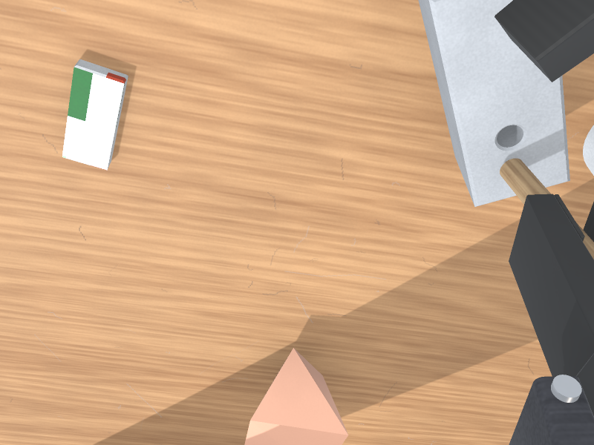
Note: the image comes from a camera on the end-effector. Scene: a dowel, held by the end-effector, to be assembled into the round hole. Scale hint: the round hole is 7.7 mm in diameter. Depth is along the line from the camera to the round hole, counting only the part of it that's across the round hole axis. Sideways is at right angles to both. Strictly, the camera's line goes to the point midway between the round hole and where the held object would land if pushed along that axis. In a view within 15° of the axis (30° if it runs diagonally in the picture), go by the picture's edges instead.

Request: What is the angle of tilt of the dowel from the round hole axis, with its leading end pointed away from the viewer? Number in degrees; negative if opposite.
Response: -7
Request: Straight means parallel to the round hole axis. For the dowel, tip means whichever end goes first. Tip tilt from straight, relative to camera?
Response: 7° toward the camera.
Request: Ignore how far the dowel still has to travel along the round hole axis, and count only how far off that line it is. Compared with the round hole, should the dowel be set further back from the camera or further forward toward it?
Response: Further forward
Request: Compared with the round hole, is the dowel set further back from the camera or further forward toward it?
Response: Further back
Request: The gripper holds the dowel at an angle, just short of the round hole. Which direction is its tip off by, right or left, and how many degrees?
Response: Left, 9 degrees
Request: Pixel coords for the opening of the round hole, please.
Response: (510, 137)
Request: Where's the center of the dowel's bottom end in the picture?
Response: (509, 166)
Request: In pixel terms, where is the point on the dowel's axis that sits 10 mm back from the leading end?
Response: (526, 185)
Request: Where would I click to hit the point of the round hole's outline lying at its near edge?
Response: (505, 128)
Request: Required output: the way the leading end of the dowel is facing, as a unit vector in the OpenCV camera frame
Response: [-0.19, -0.64, 0.74]
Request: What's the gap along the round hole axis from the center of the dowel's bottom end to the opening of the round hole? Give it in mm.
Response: 0.7 mm
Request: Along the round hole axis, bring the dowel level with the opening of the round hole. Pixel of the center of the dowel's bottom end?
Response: (509, 165)
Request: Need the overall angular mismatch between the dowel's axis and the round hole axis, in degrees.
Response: 11
